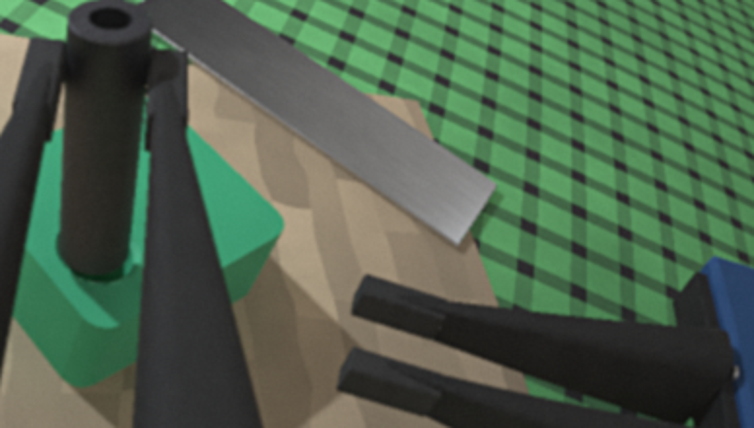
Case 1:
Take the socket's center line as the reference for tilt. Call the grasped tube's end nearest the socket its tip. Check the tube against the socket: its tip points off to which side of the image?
Right
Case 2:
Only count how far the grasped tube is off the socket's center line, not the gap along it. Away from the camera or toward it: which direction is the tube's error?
Toward the camera.
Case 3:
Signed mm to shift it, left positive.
-1.1 mm
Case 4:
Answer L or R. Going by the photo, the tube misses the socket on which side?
L
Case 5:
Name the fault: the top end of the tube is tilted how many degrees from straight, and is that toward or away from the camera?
2.4 degrees away from the camera
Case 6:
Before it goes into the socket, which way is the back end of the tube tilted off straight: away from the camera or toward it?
The back end is tilted 2.4° away from the camera.
